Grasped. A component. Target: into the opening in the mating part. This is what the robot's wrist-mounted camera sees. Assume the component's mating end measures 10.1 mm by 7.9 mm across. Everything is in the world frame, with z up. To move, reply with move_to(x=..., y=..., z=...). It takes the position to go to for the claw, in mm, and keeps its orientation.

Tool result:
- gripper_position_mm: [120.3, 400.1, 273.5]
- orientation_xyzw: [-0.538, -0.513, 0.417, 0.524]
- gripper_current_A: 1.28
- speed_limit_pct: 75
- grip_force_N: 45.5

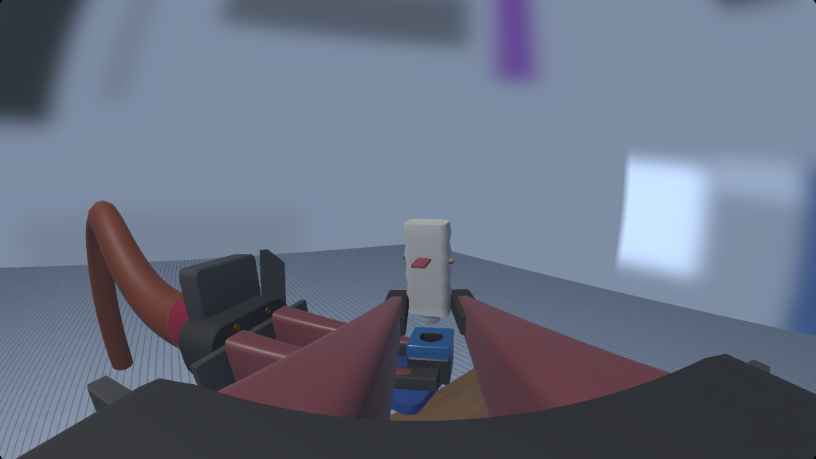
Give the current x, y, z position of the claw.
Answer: [120.3, 400.1, 273.5]
